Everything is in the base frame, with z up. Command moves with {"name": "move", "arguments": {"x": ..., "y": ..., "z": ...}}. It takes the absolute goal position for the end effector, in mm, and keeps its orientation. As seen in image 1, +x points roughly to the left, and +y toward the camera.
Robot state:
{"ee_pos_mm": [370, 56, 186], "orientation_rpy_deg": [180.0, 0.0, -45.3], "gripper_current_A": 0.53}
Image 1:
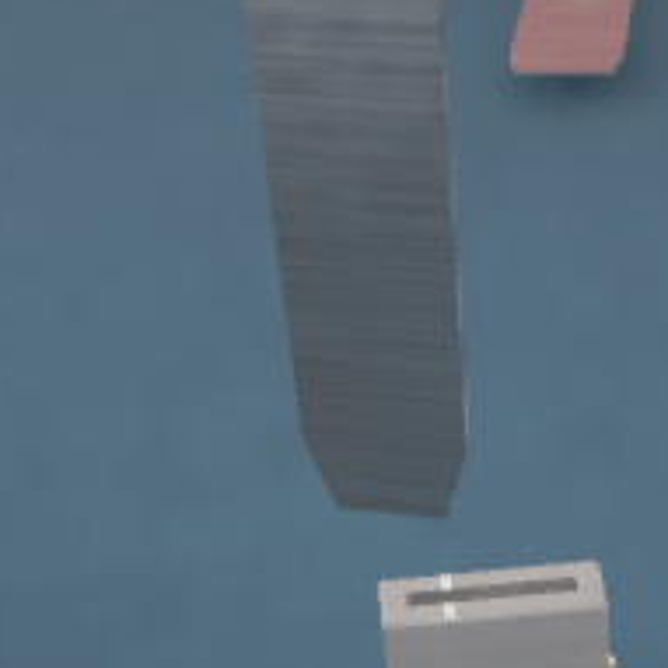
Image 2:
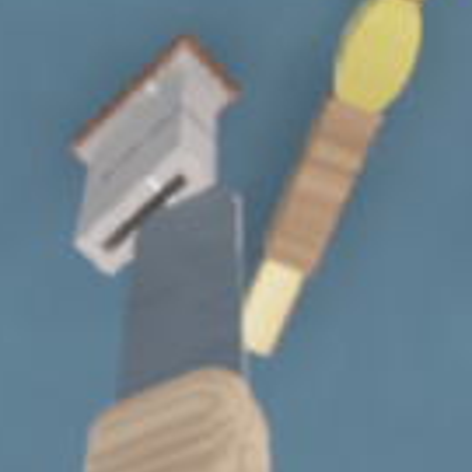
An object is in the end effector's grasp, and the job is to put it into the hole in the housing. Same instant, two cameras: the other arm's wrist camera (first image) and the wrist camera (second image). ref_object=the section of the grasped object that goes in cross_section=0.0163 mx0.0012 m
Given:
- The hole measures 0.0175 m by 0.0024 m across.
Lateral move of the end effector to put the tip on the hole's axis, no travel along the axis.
{"name": "move", "arguments": {"x": 361, "y": 56, "z": 186}}
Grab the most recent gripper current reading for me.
0.53 A
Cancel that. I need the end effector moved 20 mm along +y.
{"name": "move", "arguments": {"x": 370, "y": 76, "z": 186}}
